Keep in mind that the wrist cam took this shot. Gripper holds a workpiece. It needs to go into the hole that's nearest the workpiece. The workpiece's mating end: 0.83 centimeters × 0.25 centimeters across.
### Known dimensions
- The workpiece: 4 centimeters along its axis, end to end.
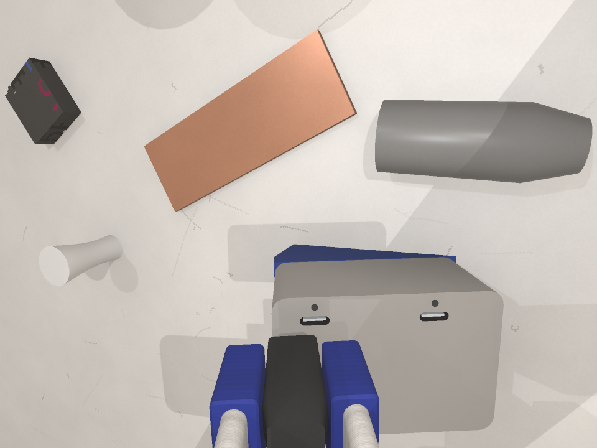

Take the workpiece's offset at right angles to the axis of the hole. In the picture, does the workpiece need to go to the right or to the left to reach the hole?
It needs to go to the right.
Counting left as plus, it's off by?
6.8 mm
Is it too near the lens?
No
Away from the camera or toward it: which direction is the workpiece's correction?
Toward the camera.
